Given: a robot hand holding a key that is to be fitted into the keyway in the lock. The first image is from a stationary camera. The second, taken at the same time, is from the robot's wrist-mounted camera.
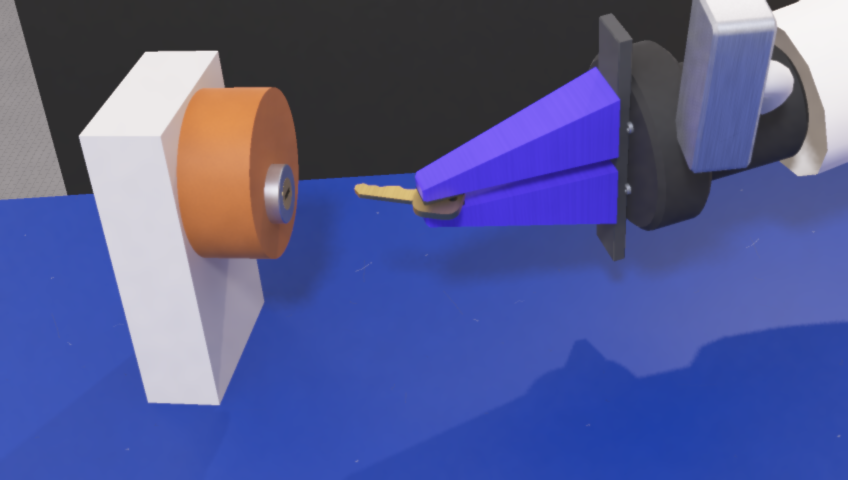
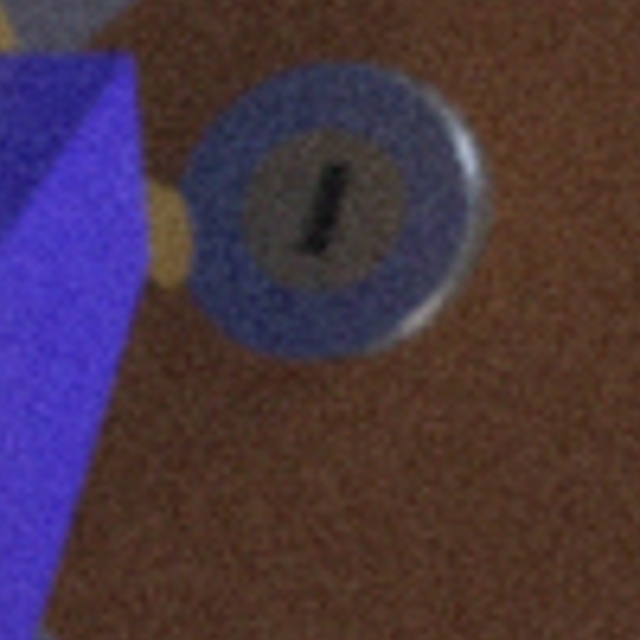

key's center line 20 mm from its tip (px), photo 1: x=401, y=194
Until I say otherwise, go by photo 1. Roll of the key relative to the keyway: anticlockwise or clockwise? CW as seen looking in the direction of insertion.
anticlockwise
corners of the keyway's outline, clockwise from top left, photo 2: x=323, y=160, x=353, y=166, x=325, y=259, x=295, y=253
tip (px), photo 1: x=355, y=188
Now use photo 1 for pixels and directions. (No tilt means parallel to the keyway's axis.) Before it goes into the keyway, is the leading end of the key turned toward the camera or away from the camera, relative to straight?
away
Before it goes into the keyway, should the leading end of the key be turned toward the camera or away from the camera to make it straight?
toward
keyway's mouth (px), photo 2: x=324, y=209
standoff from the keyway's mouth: 0.029 m
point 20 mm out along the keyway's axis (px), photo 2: x=236, y=202
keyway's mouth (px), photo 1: x=287, y=193
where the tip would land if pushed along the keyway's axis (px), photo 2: x=311, y=258
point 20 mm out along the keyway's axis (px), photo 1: x=333, y=194
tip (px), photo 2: x=172, y=257
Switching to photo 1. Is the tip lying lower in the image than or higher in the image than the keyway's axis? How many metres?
0.002 m higher
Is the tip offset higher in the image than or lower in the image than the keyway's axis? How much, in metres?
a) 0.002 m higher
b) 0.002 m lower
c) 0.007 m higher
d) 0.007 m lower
a
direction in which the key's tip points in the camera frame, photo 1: [-0.96, -0.13, 0.23]
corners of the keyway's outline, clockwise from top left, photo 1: x=289, y=186, x=289, y=191, x=285, y=201, x=284, y=195
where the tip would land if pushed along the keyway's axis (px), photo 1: x=289, y=188
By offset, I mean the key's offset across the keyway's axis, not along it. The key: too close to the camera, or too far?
Too far
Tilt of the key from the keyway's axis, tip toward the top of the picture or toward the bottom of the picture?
up
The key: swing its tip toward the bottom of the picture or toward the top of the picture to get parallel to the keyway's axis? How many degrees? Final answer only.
7 deg down
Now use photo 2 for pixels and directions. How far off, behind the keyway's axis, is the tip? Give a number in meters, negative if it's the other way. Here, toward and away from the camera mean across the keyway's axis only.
0.000
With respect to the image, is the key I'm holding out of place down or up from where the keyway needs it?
down
